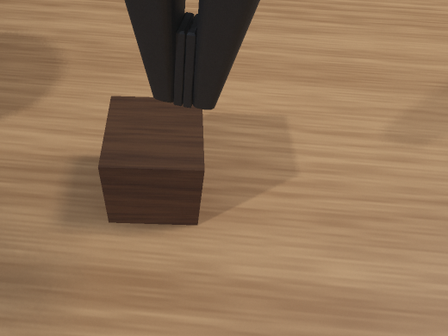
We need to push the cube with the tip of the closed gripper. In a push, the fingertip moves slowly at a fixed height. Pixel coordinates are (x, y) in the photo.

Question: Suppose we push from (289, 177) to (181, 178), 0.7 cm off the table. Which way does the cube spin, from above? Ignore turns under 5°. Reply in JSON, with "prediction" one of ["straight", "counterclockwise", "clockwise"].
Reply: {"prediction": "straight"}
